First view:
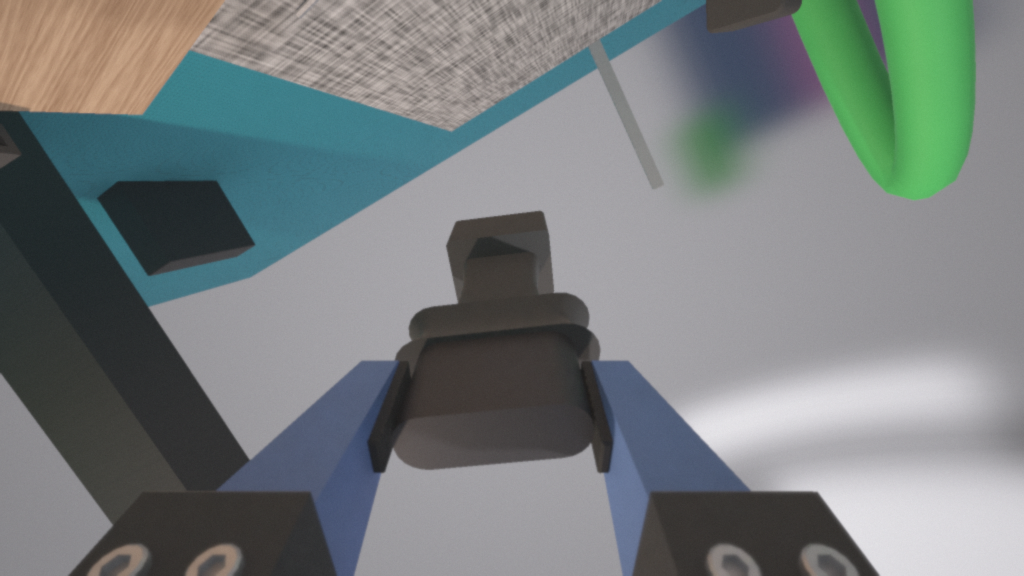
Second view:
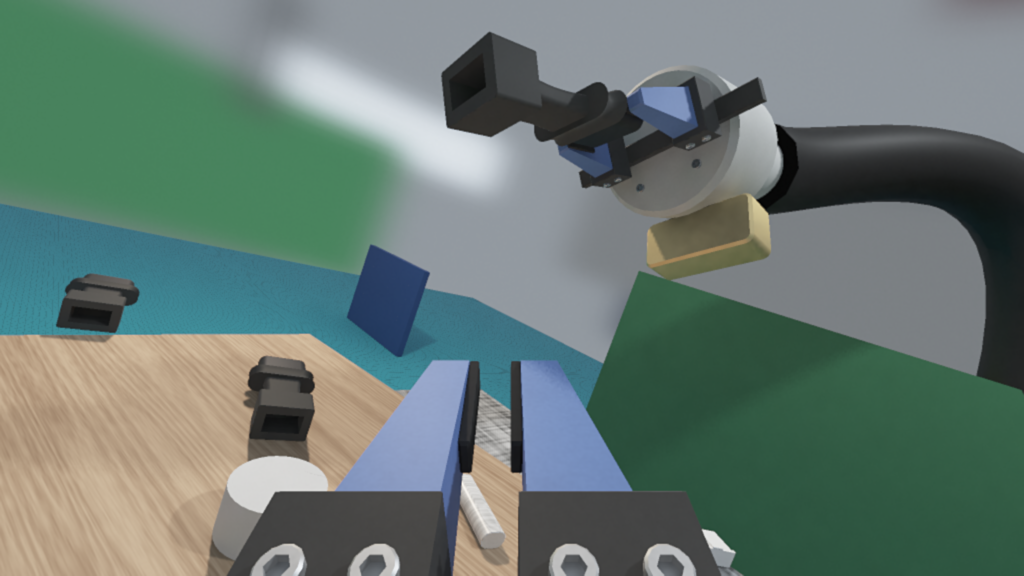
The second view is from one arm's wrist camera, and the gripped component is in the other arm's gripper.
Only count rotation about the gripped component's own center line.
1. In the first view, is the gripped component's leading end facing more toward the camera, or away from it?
Away
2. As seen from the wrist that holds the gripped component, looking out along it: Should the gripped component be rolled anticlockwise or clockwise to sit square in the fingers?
Clockwise
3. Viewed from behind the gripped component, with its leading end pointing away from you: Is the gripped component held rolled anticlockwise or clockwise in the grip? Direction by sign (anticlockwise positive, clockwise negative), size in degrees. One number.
7
